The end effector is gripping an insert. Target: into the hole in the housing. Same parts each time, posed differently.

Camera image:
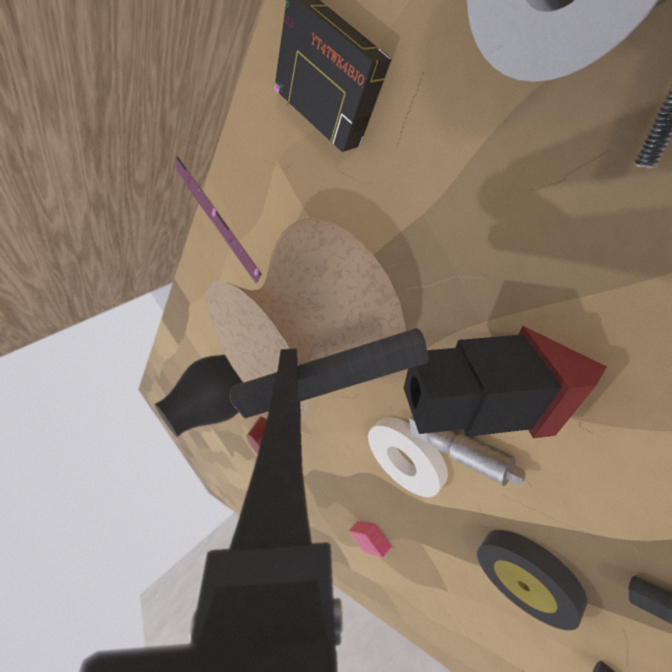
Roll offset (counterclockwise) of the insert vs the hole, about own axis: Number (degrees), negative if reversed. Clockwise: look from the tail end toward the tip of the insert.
4
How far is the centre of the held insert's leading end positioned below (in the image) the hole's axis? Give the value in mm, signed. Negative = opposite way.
-15.5
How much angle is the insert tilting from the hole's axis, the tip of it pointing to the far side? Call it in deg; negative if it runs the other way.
-13
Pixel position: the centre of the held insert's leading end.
(424, 344)
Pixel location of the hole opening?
(414, 392)
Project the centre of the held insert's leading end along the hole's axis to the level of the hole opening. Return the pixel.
(429, 344)

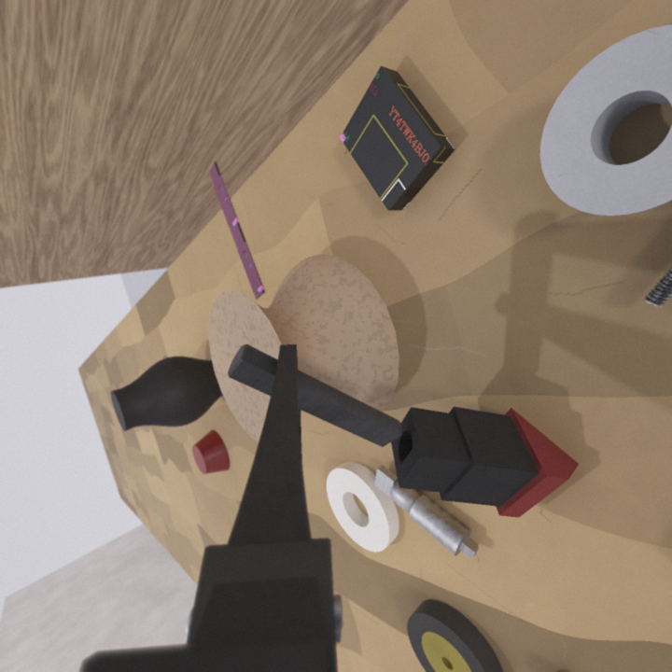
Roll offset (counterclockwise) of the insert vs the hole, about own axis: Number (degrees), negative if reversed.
-4
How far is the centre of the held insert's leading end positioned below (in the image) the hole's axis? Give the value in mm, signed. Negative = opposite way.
-3.7
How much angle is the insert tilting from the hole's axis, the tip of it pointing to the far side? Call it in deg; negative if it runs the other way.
15
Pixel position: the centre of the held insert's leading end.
(392, 434)
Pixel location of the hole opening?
(404, 446)
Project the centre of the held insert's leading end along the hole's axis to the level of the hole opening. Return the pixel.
(409, 437)

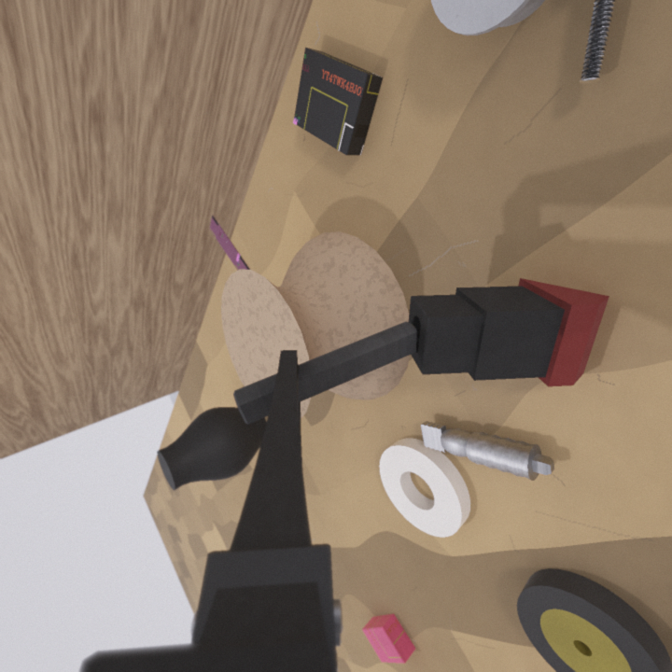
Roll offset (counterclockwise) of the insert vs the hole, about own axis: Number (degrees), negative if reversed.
-15
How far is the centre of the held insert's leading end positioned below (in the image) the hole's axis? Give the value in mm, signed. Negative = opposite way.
0.8
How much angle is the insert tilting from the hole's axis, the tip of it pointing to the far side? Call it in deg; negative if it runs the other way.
10
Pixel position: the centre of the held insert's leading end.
(412, 336)
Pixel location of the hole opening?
(415, 333)
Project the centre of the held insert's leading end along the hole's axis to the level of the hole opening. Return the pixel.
(417, 335)

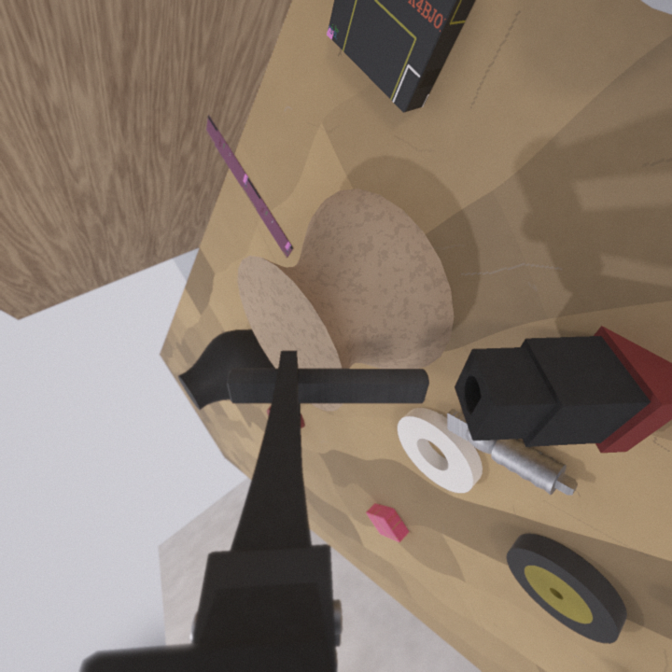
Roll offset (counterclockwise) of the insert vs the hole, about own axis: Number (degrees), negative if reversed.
8
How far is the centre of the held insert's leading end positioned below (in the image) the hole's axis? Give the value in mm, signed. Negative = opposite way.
-3.5
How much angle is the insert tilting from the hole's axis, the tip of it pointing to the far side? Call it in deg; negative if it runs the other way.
0
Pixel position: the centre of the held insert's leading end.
(425, 386)
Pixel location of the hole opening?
(471, 395)
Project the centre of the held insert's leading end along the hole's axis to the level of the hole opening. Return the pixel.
(467, 384)

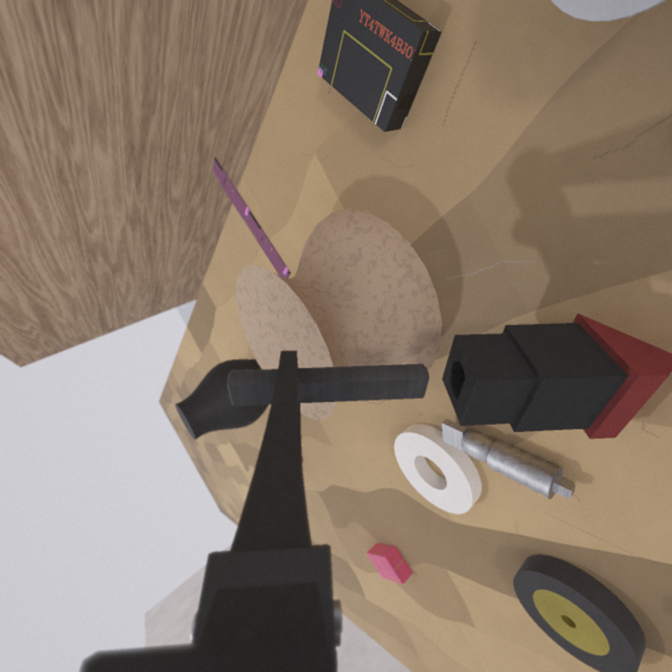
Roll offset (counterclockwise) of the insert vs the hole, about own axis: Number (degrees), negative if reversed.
0
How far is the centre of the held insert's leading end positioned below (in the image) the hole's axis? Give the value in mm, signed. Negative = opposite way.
0.0
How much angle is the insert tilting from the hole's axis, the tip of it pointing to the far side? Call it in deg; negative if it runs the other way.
0
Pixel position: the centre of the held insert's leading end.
(425, 381)
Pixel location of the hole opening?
(457, 379)
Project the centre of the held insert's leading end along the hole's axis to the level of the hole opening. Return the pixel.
(457, 379)

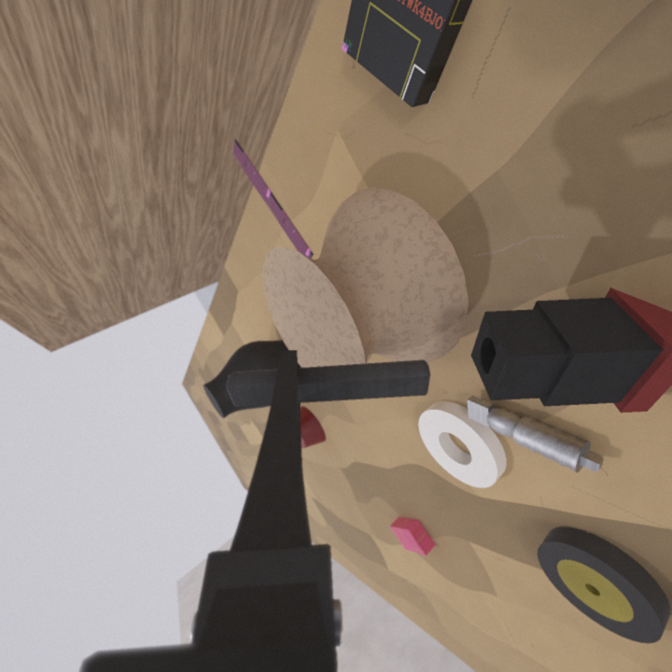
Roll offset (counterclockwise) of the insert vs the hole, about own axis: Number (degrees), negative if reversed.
0
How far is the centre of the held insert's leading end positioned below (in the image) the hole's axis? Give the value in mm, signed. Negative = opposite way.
6.1
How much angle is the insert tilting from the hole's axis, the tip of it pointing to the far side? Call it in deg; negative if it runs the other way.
-3
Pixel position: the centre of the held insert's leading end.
(427, 377)
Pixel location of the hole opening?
(487, 355)
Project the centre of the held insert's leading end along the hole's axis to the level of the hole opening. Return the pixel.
(497, 374)

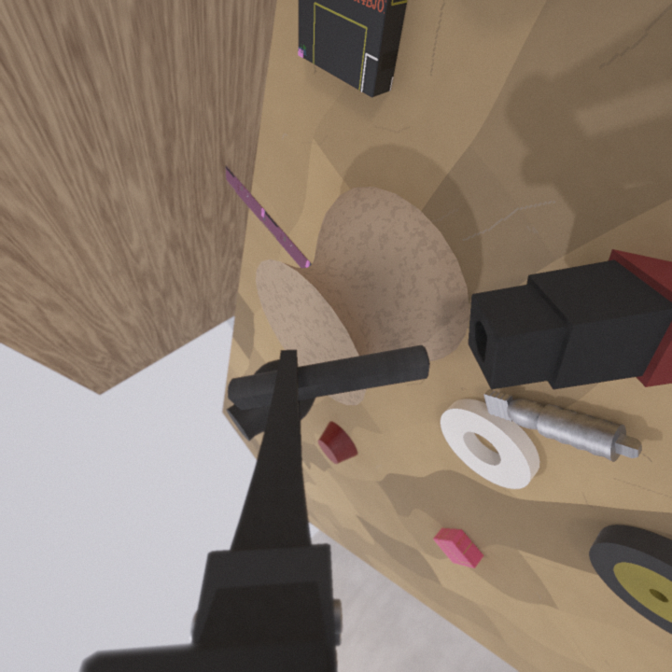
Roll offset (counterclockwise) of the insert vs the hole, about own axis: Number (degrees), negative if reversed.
-18
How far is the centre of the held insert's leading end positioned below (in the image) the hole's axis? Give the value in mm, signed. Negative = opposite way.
3.8
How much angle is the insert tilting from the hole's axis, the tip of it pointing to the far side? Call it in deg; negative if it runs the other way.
-1
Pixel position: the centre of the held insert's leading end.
(427, 362)
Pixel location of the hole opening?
(480, 341)
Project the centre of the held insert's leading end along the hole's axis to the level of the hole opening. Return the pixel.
(482, 353)
